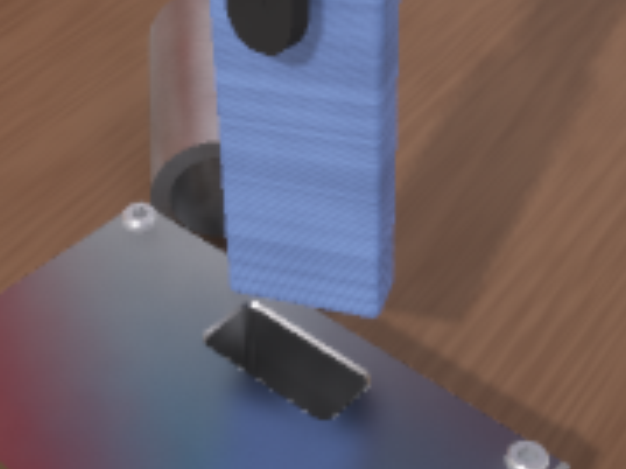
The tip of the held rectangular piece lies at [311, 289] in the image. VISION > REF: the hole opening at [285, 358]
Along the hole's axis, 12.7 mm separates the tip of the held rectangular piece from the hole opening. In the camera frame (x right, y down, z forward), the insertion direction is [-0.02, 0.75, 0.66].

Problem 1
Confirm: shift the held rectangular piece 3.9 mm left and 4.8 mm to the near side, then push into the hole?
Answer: Not yet. Tilt the held rectangular piece's upper end 3.8 degrees right and 3.8 degrees to the near side, pivoting on its bottom. Turn it 22.5 degrees clockwise, as seen from its upper end. Then make that move, and slide it straight in.
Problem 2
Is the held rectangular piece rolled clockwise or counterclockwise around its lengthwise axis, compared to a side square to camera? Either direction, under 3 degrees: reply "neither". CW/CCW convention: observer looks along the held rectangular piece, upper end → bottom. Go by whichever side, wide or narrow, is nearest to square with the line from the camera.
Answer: clockwise
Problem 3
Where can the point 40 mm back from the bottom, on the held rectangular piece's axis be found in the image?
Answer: [306, 92]
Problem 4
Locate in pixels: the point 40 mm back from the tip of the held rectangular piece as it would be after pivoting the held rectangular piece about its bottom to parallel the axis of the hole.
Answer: [323, 101]
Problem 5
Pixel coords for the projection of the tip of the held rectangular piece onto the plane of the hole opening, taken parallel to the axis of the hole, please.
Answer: [308, 340]
